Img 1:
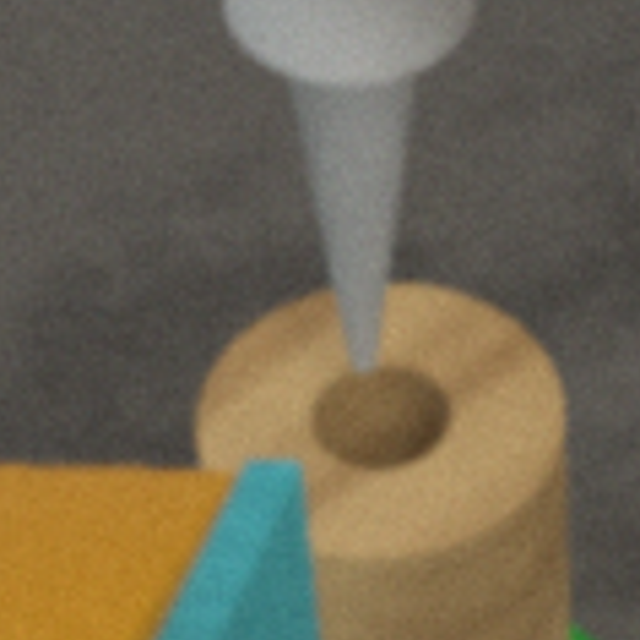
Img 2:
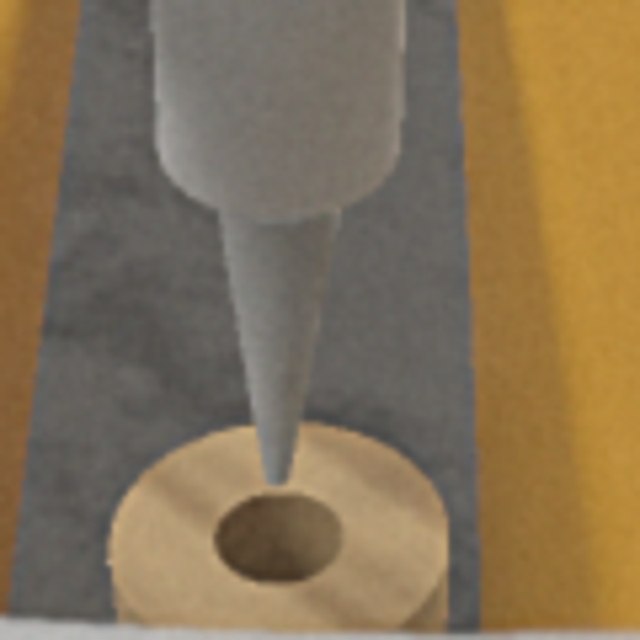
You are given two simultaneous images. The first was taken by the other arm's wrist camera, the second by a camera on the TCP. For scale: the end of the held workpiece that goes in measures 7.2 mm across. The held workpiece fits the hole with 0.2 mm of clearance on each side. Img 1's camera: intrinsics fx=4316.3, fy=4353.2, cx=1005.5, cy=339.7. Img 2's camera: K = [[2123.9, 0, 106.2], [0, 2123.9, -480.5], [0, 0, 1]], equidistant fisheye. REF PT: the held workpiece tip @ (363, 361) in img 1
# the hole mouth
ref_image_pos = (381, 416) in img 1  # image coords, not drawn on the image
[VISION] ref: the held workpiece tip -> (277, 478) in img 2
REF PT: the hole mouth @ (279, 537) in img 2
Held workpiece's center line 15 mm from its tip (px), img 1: (355, 157)
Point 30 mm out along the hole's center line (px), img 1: (351, 14)
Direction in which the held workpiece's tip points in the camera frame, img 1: [-0.08, 0.70, 0.71]
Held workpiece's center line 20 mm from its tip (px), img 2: (278, 223)
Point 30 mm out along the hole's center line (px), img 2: (260, 143)
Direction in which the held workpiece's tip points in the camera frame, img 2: [0.04, 0.93, 0.37]
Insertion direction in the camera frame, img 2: [0.08, 0.94, 0.34]
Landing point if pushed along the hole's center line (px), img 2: (279, 528)
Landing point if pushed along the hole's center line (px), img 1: (367, 416)

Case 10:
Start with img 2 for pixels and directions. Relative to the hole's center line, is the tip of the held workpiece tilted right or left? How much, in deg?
2 degrees left

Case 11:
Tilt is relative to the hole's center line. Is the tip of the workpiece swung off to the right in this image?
No.

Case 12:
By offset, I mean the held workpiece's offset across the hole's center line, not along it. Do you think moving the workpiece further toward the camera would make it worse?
No

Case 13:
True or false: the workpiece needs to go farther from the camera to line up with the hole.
False

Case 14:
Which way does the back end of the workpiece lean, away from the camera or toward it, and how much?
Toward the camera, 2 degrees.
